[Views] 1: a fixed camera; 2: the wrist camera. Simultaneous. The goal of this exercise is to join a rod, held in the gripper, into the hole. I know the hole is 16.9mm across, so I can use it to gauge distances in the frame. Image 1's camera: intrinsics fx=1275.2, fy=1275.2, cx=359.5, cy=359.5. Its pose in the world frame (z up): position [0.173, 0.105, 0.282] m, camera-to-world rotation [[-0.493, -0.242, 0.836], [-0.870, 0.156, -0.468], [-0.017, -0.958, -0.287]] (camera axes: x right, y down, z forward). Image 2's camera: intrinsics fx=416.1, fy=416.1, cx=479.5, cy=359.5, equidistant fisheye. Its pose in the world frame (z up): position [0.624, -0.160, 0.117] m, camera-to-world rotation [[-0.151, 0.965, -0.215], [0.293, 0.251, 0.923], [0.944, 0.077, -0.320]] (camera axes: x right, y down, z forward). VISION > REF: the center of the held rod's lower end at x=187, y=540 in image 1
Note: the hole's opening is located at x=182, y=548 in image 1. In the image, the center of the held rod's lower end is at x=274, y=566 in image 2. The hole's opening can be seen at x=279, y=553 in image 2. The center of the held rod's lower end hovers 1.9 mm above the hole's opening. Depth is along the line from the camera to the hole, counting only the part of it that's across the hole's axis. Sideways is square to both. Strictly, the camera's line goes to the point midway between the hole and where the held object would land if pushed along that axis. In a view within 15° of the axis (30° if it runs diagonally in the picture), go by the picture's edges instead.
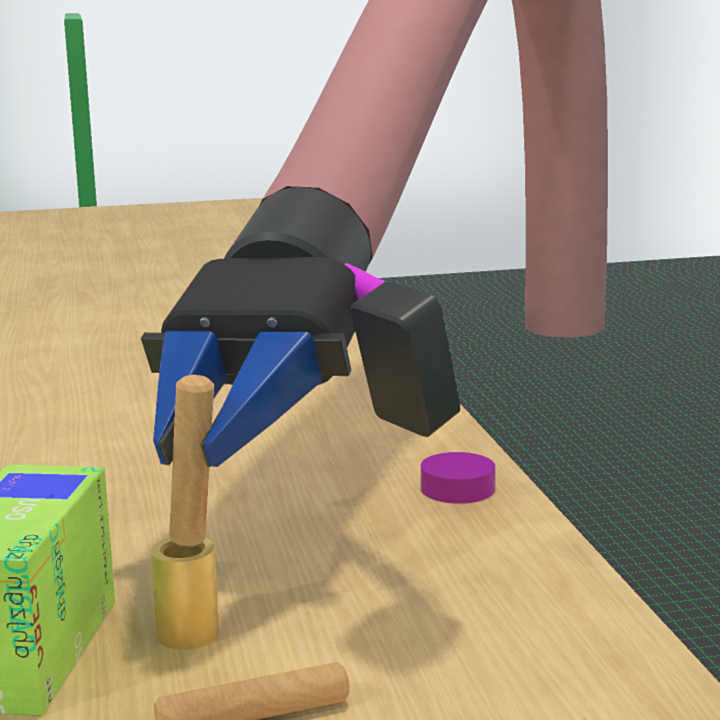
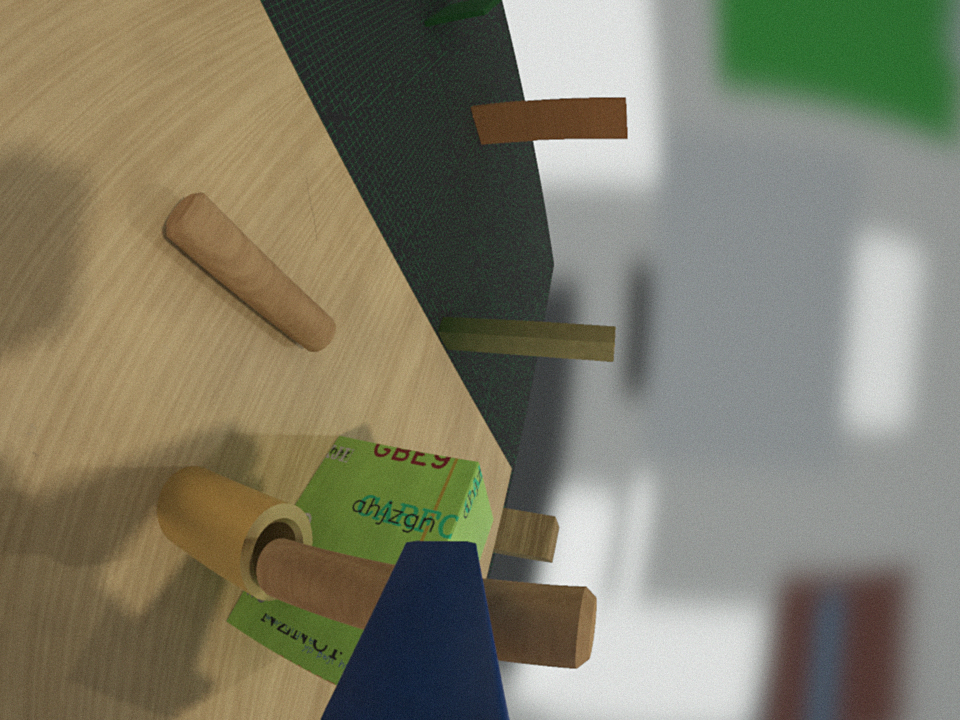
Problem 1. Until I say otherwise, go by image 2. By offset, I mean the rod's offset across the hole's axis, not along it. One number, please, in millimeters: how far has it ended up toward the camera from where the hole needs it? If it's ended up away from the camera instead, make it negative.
+2 mm
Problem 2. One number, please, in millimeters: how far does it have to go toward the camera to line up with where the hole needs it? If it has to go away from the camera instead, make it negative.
-2 mm
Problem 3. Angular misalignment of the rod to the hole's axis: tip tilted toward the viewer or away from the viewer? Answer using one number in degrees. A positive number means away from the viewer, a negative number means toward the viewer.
6
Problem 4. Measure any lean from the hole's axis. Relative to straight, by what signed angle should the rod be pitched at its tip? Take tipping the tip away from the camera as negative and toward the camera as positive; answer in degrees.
+6°
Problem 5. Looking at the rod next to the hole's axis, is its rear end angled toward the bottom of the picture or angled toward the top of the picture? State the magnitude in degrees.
up, 5°
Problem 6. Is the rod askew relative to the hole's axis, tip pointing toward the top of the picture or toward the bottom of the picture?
down
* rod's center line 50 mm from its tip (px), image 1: x=192, y=438
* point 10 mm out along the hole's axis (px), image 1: x=181, y=527
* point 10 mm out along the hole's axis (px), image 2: x=307, y=565
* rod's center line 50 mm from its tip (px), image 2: x=453, y=613
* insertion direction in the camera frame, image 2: [-0.94, -0.08, 0.32]
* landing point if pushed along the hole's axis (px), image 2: x=269, y=563
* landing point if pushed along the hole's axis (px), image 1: x=187, y=544
